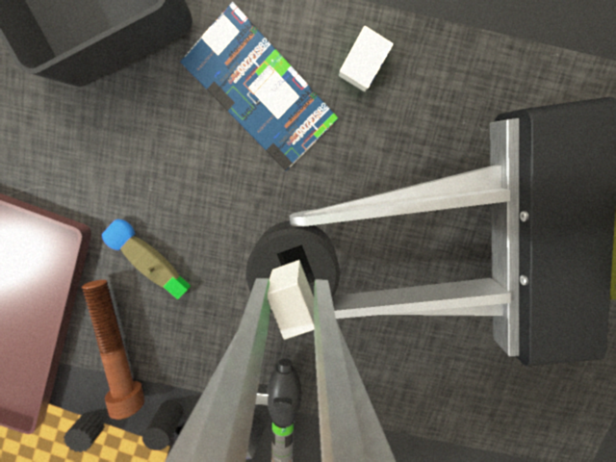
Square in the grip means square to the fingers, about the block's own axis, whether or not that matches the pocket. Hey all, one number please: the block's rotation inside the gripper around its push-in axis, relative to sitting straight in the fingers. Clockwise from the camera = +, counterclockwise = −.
-21.7°
